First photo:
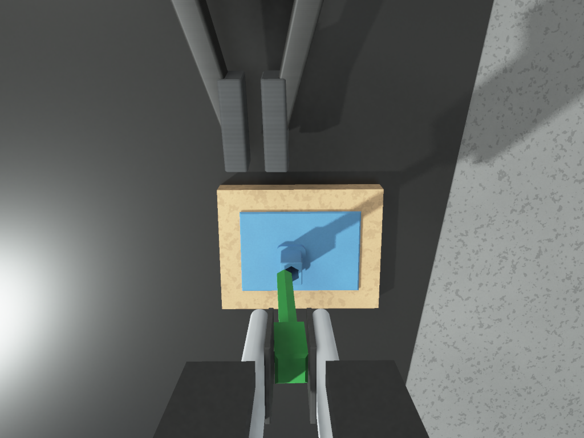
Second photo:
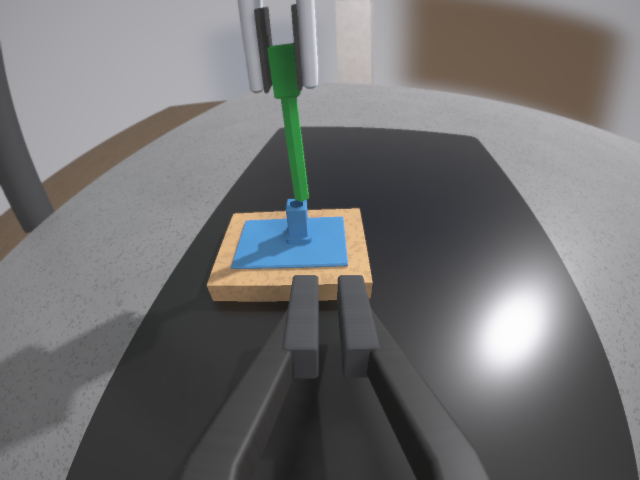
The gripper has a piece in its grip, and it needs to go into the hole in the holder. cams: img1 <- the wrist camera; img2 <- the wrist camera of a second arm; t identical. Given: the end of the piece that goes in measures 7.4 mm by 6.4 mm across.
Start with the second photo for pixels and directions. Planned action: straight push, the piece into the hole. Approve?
No. Swing the piece's tail end 2° right, pivoting on its tip. Shift the piece 3.1 mm left. Then push it straight in.
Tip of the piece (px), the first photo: [284, 276]
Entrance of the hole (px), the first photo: [291, 274]
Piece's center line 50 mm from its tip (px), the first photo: [288, 334]
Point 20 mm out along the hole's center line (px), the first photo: [291, 292]
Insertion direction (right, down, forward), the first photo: [0.00, -0.27, 0.96]
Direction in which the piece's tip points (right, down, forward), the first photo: [-0.04, -0.29, 0.96]
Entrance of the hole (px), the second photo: [296, 203]
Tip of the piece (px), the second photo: [302, 198]
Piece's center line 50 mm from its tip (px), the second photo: [288, 96]
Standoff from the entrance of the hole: 3.3 mm
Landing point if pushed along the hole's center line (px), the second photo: [302, 203]
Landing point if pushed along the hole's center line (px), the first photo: [284, 274]
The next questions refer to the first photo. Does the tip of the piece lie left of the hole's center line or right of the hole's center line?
Left
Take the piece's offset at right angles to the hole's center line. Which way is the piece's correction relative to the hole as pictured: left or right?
Right
